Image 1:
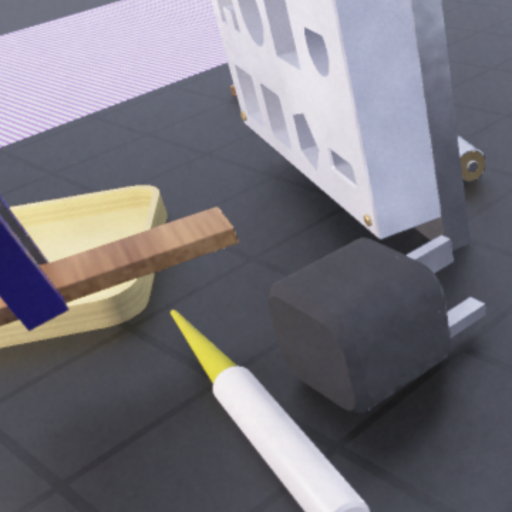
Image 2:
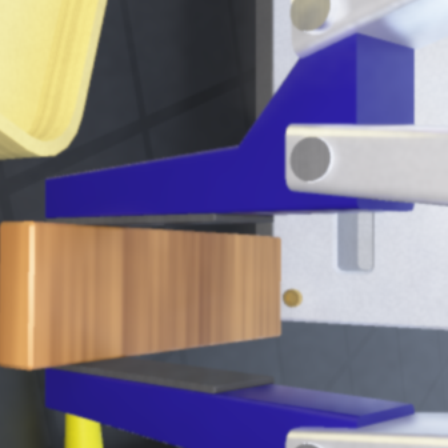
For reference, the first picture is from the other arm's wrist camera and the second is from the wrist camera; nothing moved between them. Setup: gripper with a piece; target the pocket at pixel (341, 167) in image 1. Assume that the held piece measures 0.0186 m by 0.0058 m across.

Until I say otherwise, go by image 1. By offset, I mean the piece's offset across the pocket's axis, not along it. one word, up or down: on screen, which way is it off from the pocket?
down

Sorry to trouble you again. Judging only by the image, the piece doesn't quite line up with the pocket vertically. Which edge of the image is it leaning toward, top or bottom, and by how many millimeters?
Bottom, 5.9 mm

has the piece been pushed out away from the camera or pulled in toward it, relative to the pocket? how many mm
pulled in toward the camera, 10.7 mm

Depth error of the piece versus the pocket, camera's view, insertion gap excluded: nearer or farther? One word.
nearer
